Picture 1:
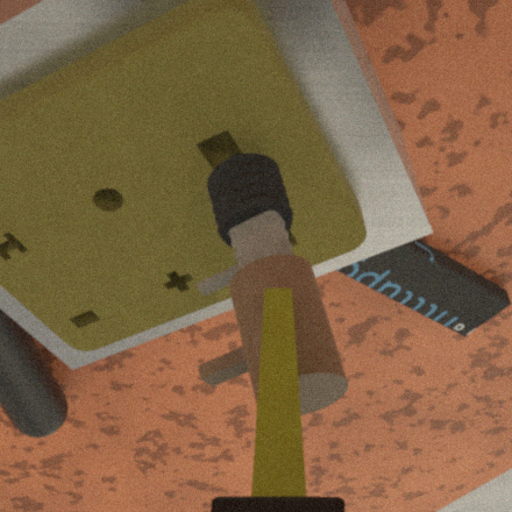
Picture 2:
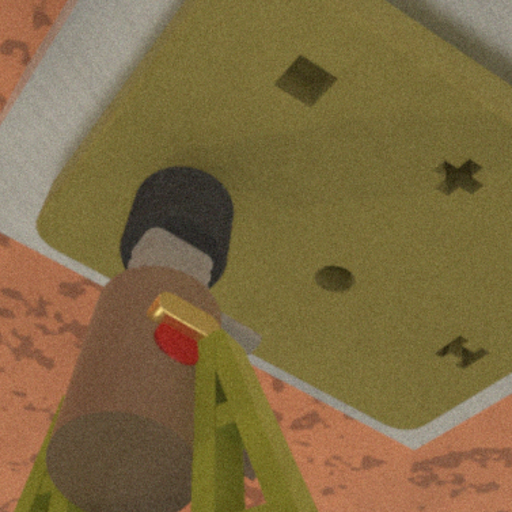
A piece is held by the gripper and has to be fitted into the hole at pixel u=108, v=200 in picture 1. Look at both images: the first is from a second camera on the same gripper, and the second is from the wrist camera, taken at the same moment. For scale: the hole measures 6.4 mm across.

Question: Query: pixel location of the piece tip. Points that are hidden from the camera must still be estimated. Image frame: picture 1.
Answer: [238, 160]
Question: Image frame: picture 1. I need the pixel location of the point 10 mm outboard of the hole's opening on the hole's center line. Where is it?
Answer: [105, 232]
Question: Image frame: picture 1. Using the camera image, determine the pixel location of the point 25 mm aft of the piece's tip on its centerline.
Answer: [265, 258]
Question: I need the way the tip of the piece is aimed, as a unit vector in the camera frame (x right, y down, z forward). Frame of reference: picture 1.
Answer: [-0.20, -0.83, 0.52]
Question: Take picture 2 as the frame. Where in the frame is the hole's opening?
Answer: [334, 280]
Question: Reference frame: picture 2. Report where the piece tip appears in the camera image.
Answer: [188, 191]
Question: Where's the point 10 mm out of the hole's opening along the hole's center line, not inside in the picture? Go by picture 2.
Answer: [331, 328]
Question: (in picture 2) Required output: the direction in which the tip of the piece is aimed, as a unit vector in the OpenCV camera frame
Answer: [0.10, -0.48, 0.87]
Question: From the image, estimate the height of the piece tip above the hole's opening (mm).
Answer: 2.0
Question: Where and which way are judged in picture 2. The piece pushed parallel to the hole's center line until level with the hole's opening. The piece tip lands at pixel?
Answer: [190, 182]
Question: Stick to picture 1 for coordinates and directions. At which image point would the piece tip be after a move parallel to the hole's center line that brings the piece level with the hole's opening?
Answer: [238, 154]
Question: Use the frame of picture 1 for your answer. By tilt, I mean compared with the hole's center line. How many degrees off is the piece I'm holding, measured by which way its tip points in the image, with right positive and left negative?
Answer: -9°
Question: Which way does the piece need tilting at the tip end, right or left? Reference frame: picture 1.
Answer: Right
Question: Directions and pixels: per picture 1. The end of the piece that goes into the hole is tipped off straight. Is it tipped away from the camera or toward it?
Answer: toward
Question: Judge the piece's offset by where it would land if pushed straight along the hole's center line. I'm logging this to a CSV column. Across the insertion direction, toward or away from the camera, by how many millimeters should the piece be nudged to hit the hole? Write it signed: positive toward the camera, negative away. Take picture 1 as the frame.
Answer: -12.9
